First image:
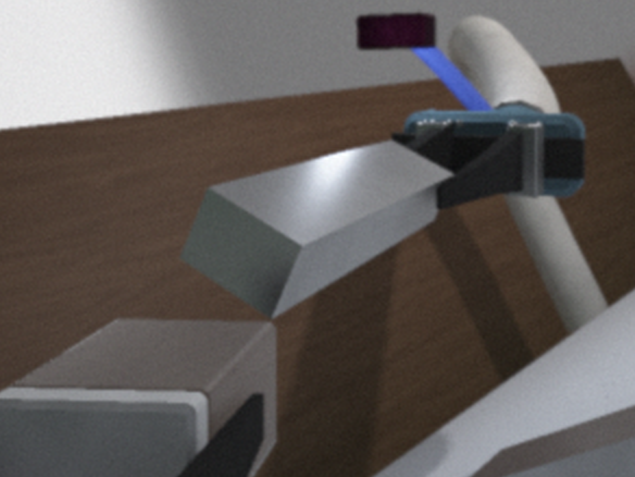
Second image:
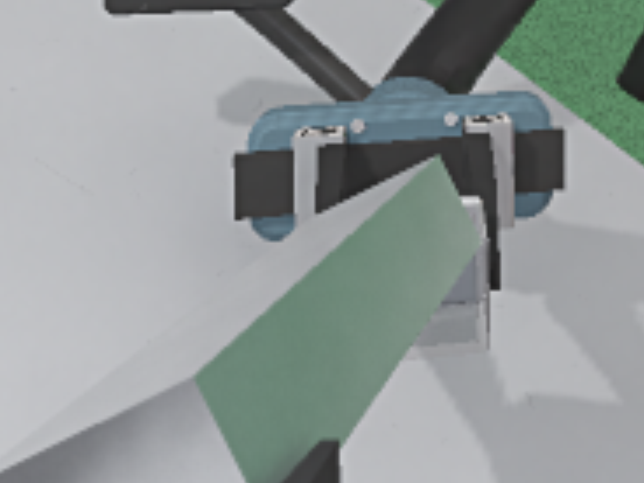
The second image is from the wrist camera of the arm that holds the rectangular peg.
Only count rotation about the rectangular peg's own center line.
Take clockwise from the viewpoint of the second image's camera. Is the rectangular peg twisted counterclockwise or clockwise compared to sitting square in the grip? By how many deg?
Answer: 25° counterclockwise
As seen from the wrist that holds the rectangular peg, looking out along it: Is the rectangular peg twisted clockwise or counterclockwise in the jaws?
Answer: counterclockwise
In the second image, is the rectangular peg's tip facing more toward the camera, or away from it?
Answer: away
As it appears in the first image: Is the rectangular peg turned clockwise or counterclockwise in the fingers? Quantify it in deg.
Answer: 25° clockwise
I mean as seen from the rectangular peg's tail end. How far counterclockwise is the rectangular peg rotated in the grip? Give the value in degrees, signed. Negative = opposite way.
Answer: +25
